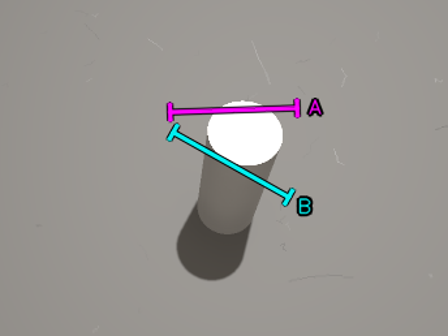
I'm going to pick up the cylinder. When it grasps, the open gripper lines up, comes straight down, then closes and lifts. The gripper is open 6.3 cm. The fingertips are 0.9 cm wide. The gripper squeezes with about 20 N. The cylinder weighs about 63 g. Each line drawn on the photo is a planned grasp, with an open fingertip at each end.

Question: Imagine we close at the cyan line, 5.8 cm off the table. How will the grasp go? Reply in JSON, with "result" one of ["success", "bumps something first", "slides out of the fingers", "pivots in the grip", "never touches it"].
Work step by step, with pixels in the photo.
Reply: Open fingertips: (173, 132) and (288, 197)
Way in: clear.
The fingers overlap it by 2.6 cm from their tips.
Width at the pads: 3.2 cm
Once gripped, the pads press on it head-on.
Weight: about 63 g
Center of mass: (234, 174), 0.4 cm horizontally from the middle of where it's gripped
The pads can hold that.
Answer: {"result": "success"}
